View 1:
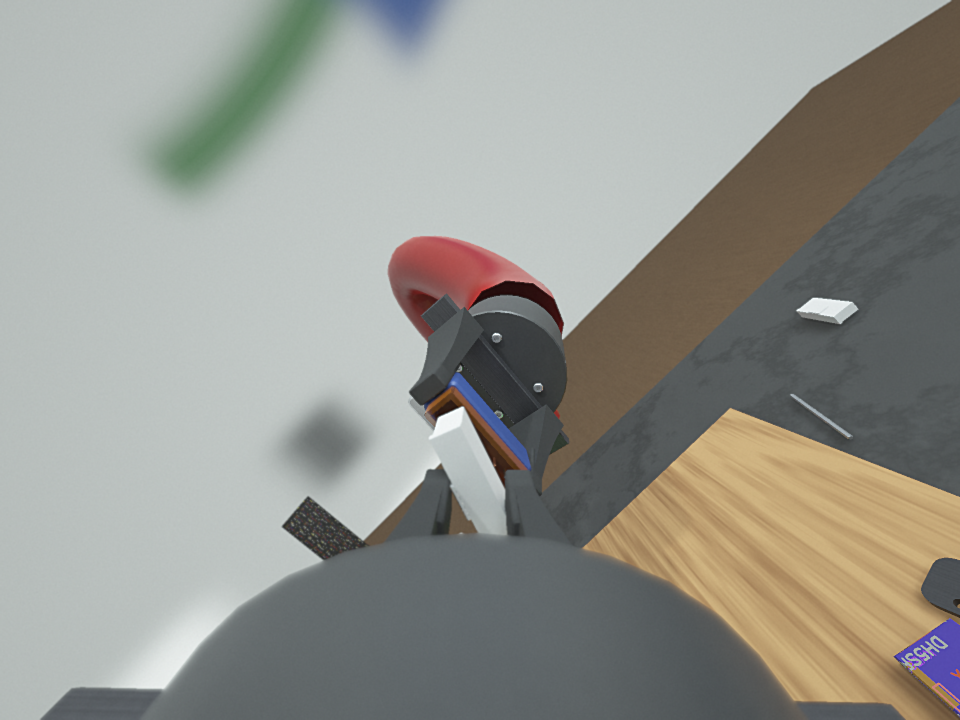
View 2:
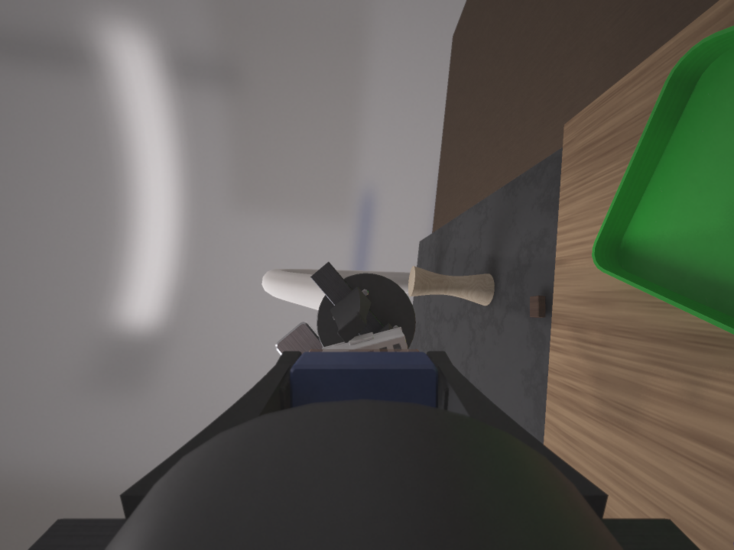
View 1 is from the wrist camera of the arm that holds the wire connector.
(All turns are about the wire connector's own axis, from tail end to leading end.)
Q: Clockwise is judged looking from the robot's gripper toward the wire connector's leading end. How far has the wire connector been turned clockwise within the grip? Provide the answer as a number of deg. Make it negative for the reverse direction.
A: -26
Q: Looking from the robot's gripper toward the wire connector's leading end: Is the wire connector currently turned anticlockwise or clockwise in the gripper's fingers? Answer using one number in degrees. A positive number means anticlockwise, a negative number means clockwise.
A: 26
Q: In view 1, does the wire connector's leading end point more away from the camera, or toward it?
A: Away
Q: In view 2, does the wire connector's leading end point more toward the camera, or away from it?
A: Toward
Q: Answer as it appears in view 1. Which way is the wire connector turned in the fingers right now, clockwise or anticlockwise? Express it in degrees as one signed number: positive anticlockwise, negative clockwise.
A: 26
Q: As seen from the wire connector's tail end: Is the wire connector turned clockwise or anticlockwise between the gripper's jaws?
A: Anticlockwise
